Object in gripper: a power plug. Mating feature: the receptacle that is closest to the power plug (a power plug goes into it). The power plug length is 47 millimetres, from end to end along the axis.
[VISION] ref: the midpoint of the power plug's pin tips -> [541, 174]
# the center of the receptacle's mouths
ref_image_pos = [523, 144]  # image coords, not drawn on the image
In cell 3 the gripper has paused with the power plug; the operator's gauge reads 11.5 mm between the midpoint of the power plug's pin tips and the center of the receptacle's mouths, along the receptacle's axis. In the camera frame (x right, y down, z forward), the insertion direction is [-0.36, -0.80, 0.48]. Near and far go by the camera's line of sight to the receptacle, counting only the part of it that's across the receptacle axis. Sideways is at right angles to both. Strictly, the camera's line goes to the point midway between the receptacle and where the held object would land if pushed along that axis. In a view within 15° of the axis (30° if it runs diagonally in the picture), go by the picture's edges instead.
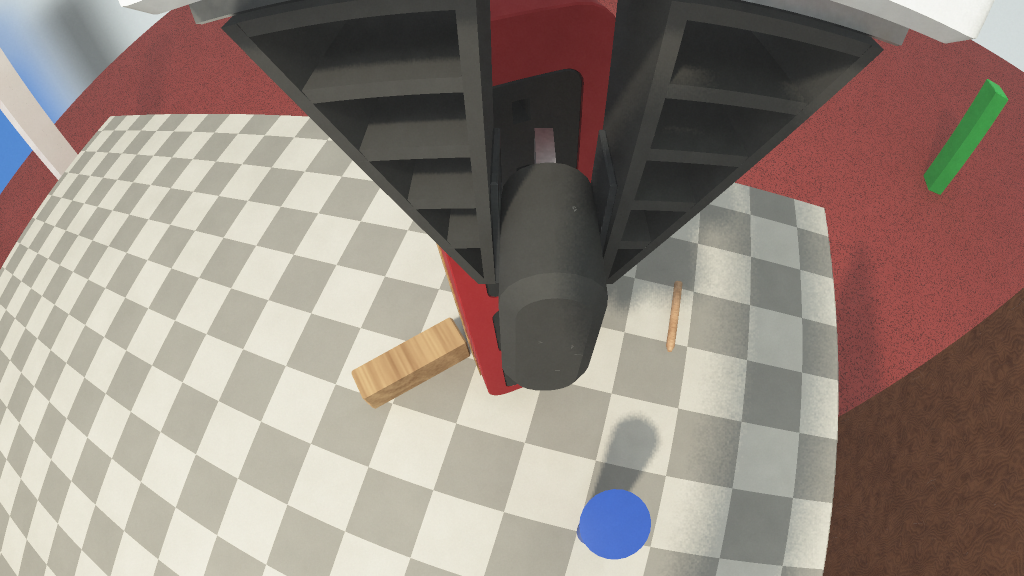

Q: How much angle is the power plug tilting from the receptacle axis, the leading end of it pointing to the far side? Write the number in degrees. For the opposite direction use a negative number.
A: 11
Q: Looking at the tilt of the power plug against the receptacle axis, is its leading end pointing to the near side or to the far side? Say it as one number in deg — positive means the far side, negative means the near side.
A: 11
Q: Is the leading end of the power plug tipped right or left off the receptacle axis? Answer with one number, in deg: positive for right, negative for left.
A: 18
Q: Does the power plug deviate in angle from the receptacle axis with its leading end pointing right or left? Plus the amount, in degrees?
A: Right, 18°
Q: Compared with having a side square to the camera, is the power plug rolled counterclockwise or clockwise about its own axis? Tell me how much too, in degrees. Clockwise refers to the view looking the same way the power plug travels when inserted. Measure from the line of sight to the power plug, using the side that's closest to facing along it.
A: Clockwise, 5°
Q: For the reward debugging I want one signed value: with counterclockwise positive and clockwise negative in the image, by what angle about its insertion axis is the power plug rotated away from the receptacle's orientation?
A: -3°
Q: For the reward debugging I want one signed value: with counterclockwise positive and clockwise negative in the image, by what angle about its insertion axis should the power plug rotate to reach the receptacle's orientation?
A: 3°
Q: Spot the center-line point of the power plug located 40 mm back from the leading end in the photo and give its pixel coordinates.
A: [548, 318]
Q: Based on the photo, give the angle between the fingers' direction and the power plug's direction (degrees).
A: 90°
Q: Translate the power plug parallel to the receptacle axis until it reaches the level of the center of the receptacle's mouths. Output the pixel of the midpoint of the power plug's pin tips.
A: [523, 144]
